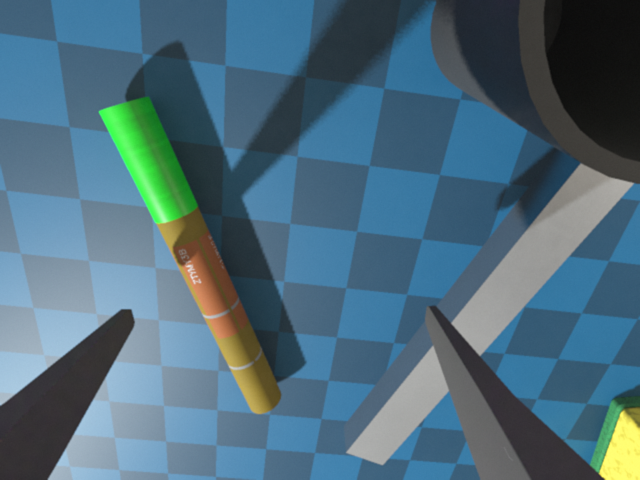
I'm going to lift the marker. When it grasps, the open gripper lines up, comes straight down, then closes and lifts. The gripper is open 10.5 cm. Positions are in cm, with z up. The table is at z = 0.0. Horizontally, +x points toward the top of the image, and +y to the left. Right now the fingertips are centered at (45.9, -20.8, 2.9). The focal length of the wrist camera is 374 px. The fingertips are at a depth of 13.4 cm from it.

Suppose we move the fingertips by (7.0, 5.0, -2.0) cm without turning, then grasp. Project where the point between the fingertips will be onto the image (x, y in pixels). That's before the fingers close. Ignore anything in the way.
(122, 103)

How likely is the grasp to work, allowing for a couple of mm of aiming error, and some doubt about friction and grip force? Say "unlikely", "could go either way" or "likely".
could go either way
